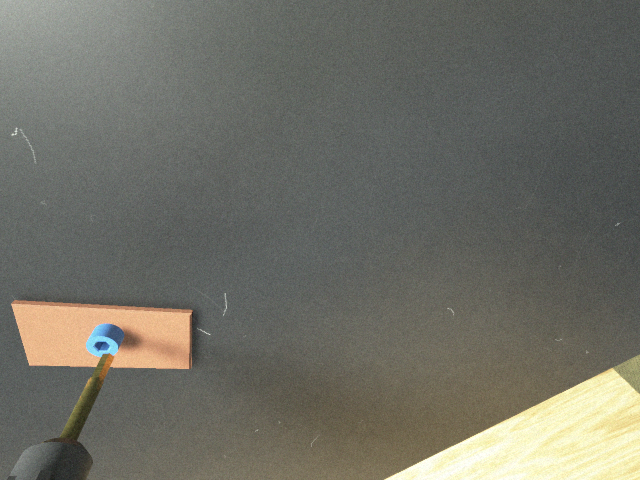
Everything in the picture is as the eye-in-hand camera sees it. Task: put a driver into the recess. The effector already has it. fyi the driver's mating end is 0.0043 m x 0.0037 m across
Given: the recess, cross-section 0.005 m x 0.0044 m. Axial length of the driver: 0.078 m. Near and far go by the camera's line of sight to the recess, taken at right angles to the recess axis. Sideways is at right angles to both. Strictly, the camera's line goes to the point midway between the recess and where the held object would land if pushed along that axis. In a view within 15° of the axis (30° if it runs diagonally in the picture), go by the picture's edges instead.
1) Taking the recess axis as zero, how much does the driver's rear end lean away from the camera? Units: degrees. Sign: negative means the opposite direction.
-1
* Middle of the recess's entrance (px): (102, 346)
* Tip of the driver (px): (108, 356)
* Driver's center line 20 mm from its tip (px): (82, 410)
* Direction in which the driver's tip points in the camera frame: [-0.14, -0.49, 0.86]
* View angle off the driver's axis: 49 degrees
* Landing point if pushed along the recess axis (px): (113, 346)
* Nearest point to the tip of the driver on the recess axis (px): (96, 357)
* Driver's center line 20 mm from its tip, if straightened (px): (81, 410)
